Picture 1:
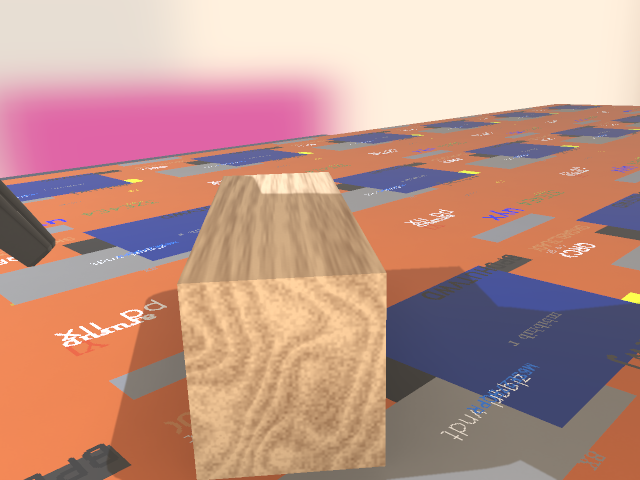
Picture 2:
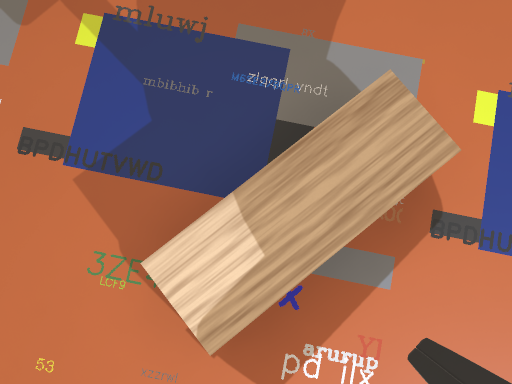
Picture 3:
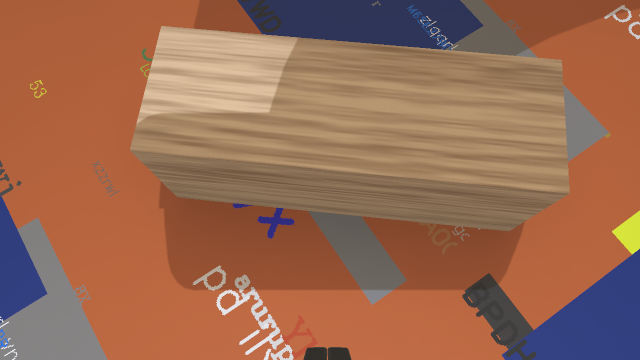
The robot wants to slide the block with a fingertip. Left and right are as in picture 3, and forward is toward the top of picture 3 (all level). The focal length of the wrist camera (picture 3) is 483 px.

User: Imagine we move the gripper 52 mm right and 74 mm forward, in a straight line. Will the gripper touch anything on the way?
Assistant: Yes

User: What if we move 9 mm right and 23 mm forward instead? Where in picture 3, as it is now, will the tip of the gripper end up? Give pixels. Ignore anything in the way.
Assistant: [354, 282]

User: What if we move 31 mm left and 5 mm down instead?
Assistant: [230, 356]
